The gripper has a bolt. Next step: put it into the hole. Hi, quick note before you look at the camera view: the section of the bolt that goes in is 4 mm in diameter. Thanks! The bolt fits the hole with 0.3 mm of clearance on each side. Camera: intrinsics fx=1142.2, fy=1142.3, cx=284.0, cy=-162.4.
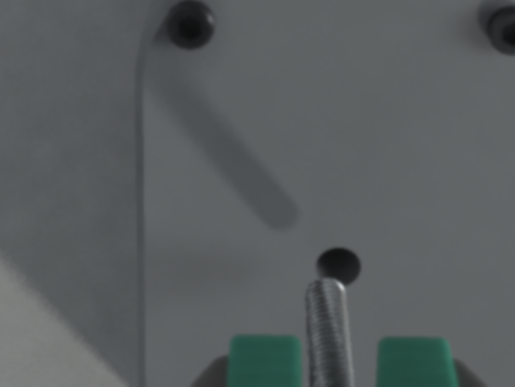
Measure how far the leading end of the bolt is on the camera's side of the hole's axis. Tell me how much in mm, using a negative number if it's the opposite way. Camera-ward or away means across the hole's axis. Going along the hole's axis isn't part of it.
0.6
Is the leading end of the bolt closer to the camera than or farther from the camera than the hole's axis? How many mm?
0.6 mm closer
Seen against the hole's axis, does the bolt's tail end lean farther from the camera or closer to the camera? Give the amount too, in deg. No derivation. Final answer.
0°
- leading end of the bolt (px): [325, 293]
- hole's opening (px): [338, 267]
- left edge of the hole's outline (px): [315, 269]
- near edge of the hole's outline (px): [336, 247]
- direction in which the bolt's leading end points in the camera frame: [-0.01, -0.26, 0.97]
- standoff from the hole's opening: 4.8 mm
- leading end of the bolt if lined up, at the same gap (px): [340, 298]
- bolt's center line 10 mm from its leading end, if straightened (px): [330, 365]
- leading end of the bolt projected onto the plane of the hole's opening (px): [323, 263]
